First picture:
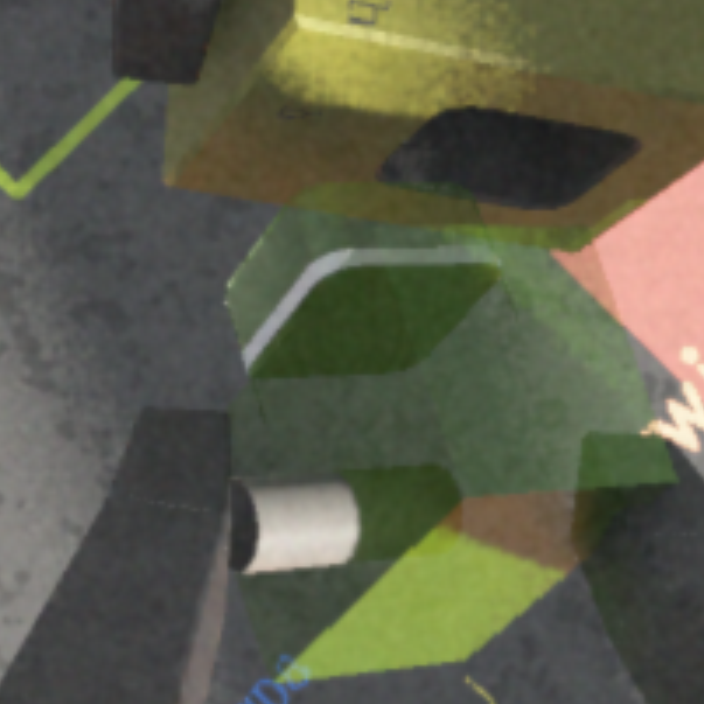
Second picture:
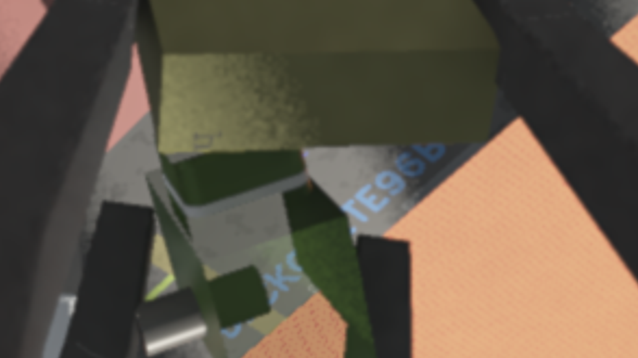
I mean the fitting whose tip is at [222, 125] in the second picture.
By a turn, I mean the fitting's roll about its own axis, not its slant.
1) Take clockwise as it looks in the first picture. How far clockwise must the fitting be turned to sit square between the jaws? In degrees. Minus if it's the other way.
-22
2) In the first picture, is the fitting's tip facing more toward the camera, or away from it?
Away
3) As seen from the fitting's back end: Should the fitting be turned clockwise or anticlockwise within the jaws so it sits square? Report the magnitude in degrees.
Anticlockwise, 22°
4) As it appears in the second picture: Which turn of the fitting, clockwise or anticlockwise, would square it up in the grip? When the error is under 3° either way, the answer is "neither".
Clockwise
